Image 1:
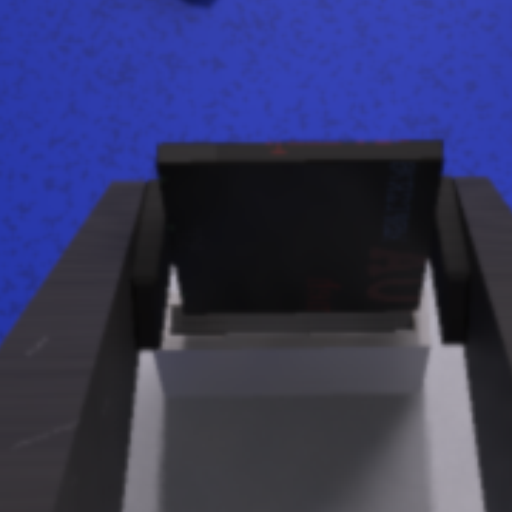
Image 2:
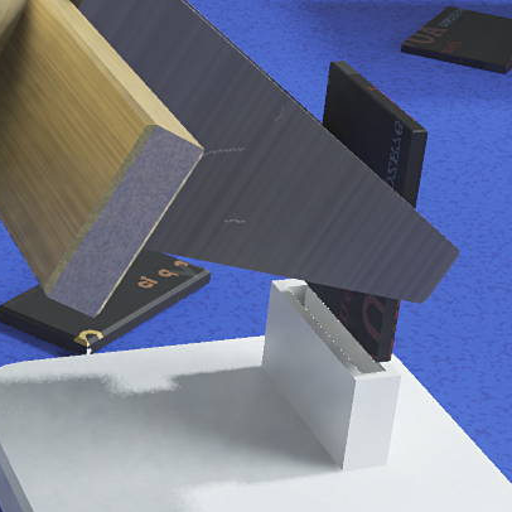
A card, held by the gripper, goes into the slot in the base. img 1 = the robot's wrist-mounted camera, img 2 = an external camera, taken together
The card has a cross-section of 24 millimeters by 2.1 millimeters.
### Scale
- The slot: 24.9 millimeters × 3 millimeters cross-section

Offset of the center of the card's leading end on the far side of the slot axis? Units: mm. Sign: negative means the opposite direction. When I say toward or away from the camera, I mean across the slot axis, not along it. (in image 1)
1

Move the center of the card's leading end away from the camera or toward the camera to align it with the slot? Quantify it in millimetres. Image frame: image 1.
1 mm toward

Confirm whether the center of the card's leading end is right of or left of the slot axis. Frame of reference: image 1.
Right

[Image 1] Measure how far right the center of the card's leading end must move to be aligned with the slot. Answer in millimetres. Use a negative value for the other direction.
-1
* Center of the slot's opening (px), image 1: (291, 318)
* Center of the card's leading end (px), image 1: (301, 304)
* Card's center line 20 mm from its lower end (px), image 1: (300, 216)
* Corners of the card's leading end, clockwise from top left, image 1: (184, 296), (418, 293), (419, 312), (183, 316)
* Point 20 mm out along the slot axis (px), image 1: (289, 232)
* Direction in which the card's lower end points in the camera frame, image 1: [-0.02, 0.56, 0.83]
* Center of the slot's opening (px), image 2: (333, 325)
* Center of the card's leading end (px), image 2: (344, 319)
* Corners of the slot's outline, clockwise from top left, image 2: (287, 285), (307, 283), (384, 370), (362, 372)
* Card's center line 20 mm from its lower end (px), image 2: (364, 182)
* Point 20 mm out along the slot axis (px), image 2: (352, 190)
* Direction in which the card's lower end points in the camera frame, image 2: [-0.03, 0.86, 0.51]
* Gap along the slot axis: 1 mm
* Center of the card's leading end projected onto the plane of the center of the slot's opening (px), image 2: (342, 328)
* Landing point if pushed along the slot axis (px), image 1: (301, 310)
